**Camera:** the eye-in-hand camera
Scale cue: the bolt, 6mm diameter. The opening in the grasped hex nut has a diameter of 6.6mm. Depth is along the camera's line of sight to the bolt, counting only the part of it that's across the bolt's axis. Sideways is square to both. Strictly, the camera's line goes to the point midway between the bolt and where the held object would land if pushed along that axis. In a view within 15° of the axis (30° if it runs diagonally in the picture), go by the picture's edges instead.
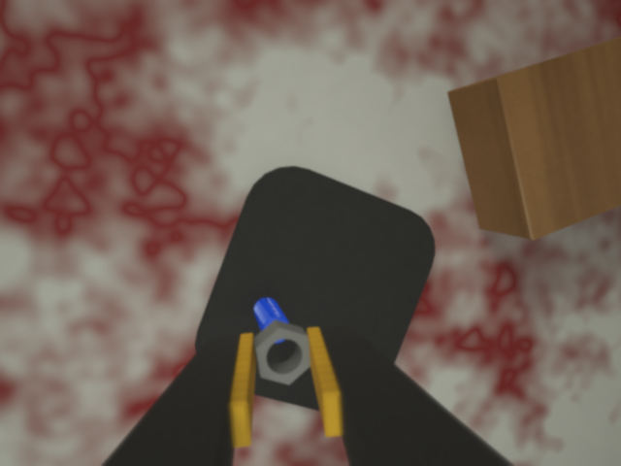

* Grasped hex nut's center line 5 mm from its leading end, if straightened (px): [284, 356]
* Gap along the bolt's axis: 8.7 mm
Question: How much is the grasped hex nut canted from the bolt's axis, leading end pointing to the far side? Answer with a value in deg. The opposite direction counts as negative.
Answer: 0
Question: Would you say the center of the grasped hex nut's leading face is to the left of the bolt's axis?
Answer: Yes
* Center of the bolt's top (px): [276, 330]
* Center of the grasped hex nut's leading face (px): [279, 346]
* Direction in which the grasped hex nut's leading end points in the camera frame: [-0.24, -0.13, 0.96]
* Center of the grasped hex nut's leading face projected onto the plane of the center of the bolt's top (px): [271, 331]
